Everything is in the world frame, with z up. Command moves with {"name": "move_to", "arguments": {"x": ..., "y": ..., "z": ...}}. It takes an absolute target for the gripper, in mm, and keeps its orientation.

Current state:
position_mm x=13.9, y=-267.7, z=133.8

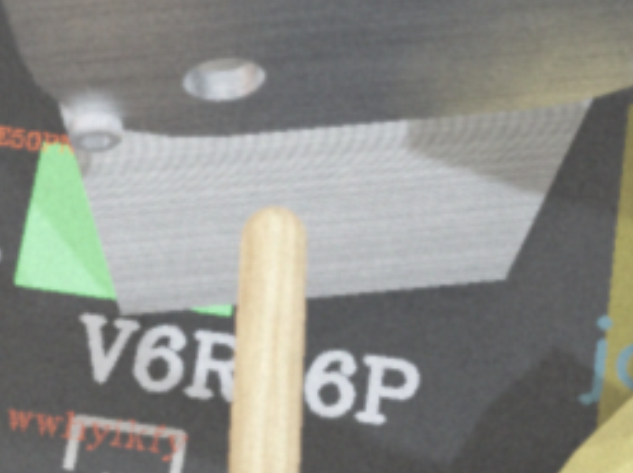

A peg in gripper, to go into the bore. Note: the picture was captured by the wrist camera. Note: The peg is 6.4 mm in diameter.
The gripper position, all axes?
x=13.9, y=-267.7, z=133.8
